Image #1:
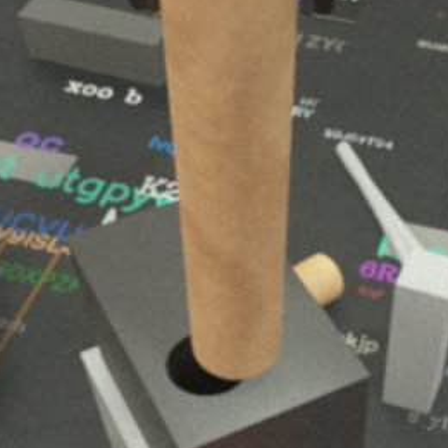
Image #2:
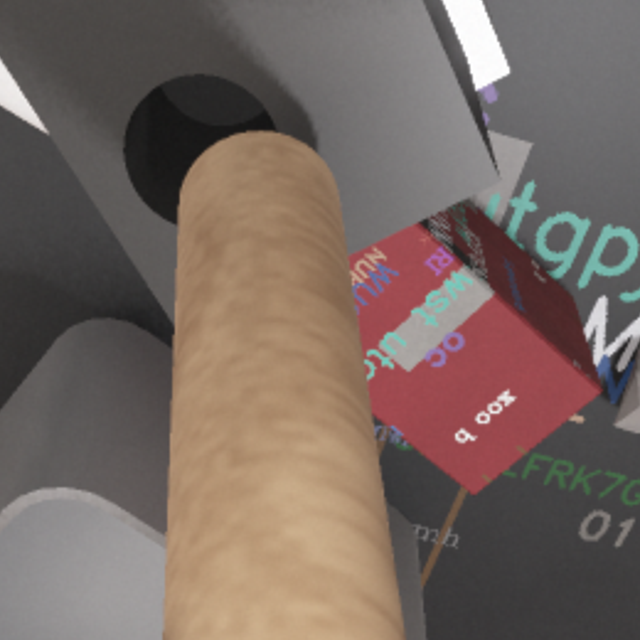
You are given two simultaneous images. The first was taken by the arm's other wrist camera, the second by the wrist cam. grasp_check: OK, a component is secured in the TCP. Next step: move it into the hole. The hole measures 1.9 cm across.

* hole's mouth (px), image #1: [208, 363]
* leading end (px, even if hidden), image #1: [237, 347]
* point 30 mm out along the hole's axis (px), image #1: [192, 261]
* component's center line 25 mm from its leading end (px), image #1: [235, 266]
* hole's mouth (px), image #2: [202, 155]
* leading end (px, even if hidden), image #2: [259, 202]
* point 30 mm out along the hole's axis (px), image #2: [181, 268]
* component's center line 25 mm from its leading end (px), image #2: [265, 319]
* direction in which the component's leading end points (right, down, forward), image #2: [-0.03, -0.71, 0.70]
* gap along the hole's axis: 0.80 cm
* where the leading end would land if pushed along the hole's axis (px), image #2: [261, 175]
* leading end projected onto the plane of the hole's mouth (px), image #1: [239, 371]
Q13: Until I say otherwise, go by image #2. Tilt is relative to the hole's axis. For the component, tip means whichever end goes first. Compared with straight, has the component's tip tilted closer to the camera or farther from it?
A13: Closer to the camera.
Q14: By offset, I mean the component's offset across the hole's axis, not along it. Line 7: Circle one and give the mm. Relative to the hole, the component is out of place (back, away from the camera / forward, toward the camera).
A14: Back, away from the camera, 1.3 mm
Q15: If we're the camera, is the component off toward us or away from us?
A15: away from us
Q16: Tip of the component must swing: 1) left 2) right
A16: 2
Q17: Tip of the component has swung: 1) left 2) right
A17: 1
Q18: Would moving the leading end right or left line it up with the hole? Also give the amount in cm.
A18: left, 0.74 cm
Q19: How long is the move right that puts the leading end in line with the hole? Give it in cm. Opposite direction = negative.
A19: -0.74
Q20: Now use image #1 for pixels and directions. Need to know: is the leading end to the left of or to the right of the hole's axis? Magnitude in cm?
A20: right, 0.66 cm
